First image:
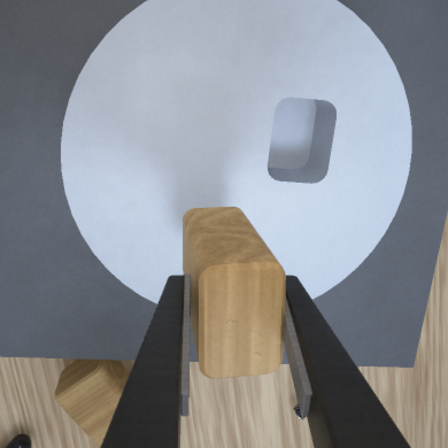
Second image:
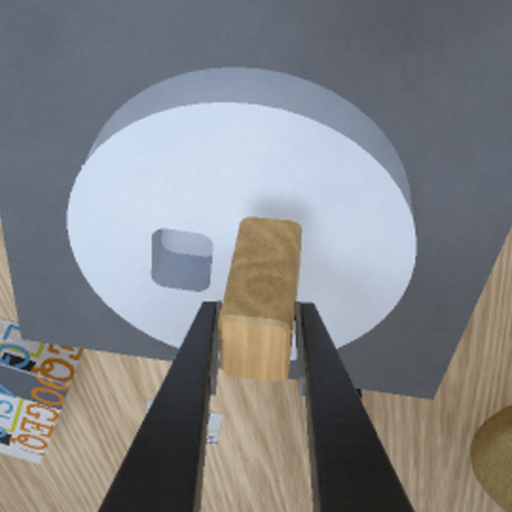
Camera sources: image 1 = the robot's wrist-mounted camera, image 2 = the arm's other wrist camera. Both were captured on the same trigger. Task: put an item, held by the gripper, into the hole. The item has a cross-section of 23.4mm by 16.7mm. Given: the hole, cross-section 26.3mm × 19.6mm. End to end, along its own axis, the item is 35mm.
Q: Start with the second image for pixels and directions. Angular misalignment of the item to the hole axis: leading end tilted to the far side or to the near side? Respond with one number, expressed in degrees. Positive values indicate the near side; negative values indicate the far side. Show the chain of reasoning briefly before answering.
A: Leading end at (270,247)
30 mm back along its center line: (256,335)
If it were straight, that would be at (260,333)
The difference has a component of 3.4 px to the far side
At about 2.73 px/mm, that's 3.4 / 2.73 = 1.2 mm
Its tail end leans asin(1.2 / 30) = 2° that way, so its leading end points to the near side
Answer: 2
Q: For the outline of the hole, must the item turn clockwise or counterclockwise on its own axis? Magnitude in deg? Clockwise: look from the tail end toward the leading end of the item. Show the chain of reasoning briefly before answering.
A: Across its leading end, its midline runs from (243,245) to (297,250)
Matched to the hole, that would run from (244,243) to (297,252)
So it's rolled about 6° counterclockwise
Answer: 6 degrees clockwise
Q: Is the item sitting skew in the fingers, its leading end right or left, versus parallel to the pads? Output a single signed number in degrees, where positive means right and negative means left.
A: 7
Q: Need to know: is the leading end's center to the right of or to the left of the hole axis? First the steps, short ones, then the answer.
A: Leading end at (270,247), hole at (181,261)
Gap along the axis ≈ 17.9 mm
Pushed straight in, it lands at (275,206)
Its miss has a component of 81.7 px right
Scale that way ≈ 3.26 px/mm
Offset = 81.7 / 3.26 = 25.1 mm
Answer: right
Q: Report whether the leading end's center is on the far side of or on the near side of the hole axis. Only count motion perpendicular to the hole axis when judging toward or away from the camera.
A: near side
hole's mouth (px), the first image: (301,141)
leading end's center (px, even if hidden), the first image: (213,247)
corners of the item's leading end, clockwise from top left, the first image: (185,210), (240,208), (239,283), (186,286)
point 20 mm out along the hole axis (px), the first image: (327,156)
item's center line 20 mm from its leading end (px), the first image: (227,284)
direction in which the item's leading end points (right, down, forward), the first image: [-0.12, -0.15, 0.98]
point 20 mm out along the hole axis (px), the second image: (169,308)
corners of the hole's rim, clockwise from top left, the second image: (151,226), (214,235), (209,293), (151,285)
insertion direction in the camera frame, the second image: [0.11, -0.62, 0.78]
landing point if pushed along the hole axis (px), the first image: (205,222)
